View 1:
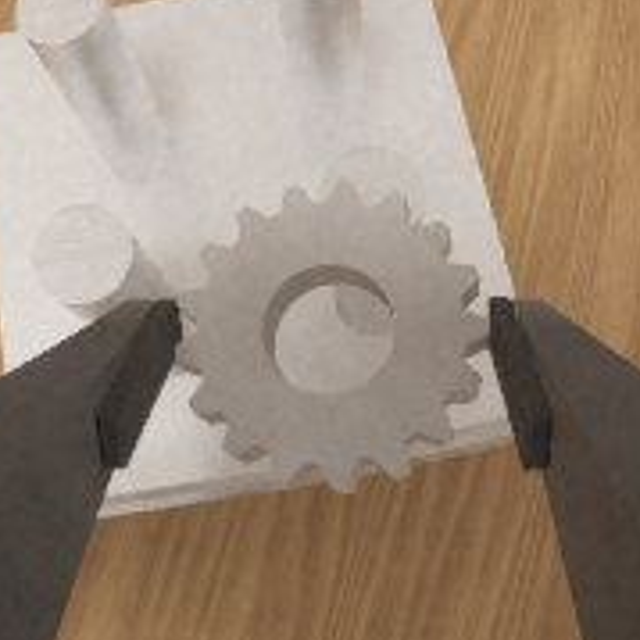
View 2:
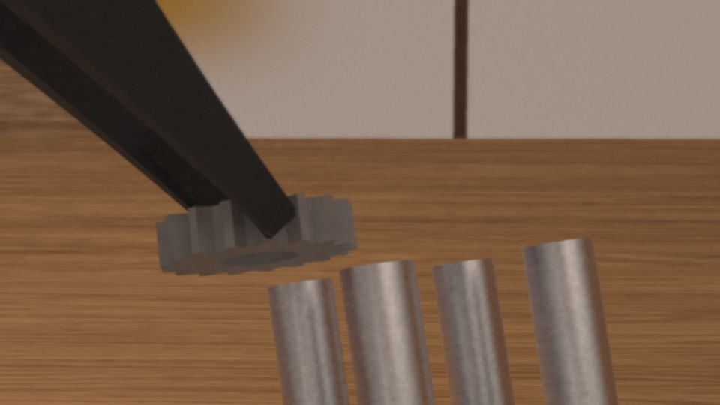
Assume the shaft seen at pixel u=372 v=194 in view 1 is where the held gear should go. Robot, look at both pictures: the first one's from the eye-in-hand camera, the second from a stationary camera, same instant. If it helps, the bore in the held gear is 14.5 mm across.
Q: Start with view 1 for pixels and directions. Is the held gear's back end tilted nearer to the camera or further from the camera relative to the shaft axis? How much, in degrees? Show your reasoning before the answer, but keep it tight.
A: Leading end at (336, 343)
10 mm back along its center line: (325, 322)
If it were straight, that would be at (333, 325)
The difference has a component of 3.4 px further from the camera
At about 9.22 px/mm, that's 3.4 / 9.22 = 0.4 mm
Its back end leans asin(0.4 / 10) = 2° that way, so its leading end points nearer to the camera
Answer: 2° further
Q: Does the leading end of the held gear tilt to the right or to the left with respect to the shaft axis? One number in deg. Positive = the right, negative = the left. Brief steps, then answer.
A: Leading end at (336, 343)
10 mm back along its center line: (325, 322)
If it were straight, that would be at (333, 325)
The difference has a component of 7.6 px to the left
At about 9.49 px/mm, that's 7.6 / 9.49 = 0.8 mm
Its back end leans asin(0.8 / 10) = 5° that way, so its leading end points to the right
Answer: 5
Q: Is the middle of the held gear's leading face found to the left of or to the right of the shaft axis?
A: Left
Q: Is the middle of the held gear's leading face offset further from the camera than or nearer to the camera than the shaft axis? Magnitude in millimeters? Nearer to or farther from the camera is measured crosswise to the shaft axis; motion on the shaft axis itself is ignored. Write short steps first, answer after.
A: View 1: leading end at (336, 343), shaft at (372, 194)
View 2: leading end at (259, 258), shaft at (376, 264)
Let g be the gap along the axis, d the offset away from view 1's camera, and s the offset to the right in view 1
s ≈ -5.5 mm
In view 1 it looks -17.3 mm out along the axis: 0.34 g + 0.94 d + 0.06 s = -17.3
In view 2 it looks 3.9 mm out along the axis: 1.0 g - 0.01 d + 0.04 s = 3.9
Solving: g = 3.9 mm, d = -19.5 mm
Answer: 19.5 mm nearer
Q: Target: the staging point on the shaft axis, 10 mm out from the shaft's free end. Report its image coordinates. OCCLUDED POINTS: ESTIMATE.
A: (371, 164)
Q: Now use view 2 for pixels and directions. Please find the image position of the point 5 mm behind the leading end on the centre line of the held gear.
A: (256, 230)
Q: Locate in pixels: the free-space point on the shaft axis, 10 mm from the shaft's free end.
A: (368, 208)
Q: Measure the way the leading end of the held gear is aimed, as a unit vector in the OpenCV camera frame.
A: [0.12, 0.98, -0.18]
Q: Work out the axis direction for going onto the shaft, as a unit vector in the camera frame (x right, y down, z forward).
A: [0.14, 0.99, -0.09]
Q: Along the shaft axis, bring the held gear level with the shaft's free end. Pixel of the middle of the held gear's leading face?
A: (262, 281)
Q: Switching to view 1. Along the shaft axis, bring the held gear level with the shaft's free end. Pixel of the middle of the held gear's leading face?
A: (338, 350)
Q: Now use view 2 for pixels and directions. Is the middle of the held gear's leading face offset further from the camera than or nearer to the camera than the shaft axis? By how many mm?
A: 0.6 mm further
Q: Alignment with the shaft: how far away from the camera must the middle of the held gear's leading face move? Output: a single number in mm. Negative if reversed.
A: -0.6
